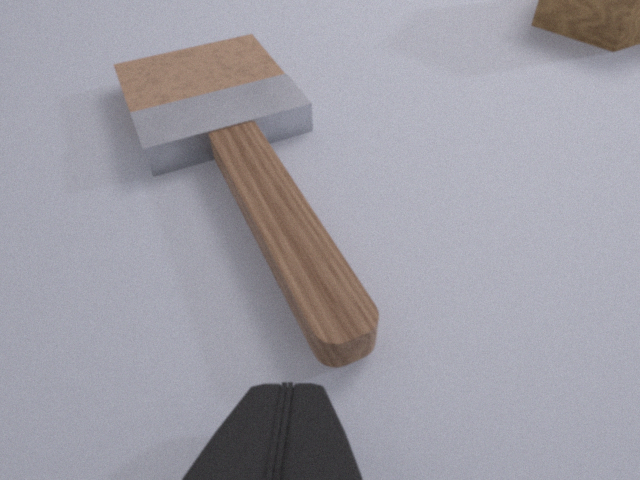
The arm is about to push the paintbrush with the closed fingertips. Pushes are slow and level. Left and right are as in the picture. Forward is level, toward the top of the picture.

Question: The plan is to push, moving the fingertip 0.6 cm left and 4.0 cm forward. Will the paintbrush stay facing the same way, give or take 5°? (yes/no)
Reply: yes

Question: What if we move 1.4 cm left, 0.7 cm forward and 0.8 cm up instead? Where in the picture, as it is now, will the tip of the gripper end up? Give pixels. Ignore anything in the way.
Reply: (226, 347)

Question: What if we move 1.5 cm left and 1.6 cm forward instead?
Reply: (230, 332)
